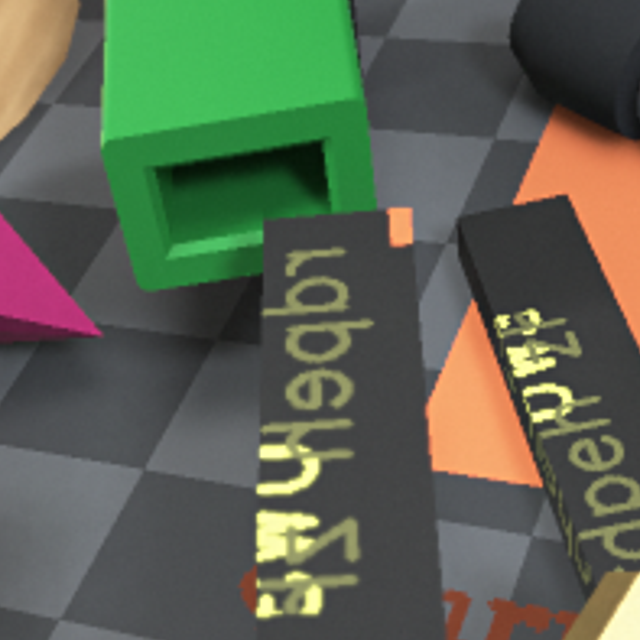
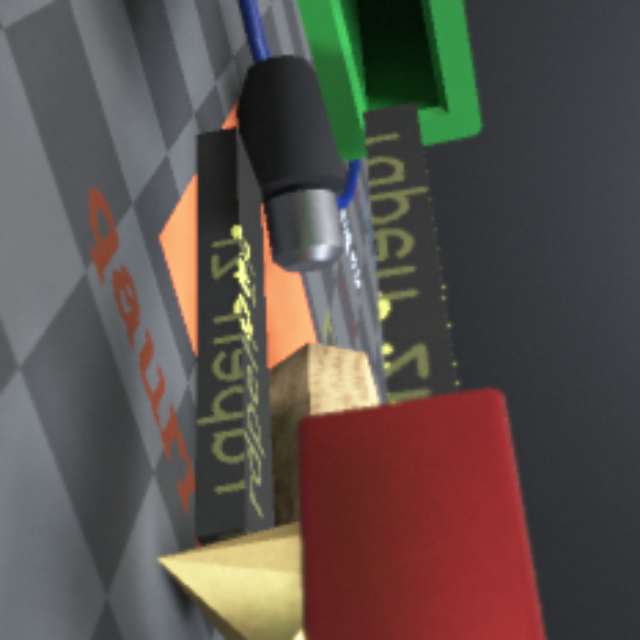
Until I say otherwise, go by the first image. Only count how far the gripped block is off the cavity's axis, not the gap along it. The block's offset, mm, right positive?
9 mm
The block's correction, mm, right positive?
-9 mm
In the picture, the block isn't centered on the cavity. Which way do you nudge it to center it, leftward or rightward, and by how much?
Leftward, 9 mm
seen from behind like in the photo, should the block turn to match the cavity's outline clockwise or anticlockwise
anticlockwise
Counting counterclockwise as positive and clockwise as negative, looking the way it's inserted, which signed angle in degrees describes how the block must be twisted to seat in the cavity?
3°
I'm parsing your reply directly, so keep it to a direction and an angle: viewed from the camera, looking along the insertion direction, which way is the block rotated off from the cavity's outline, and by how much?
clockwise 3°
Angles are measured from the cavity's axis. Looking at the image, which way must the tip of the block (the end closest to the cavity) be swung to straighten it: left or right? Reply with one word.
left
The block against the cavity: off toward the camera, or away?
away
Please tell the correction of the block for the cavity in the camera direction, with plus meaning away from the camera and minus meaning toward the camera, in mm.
-1 mm
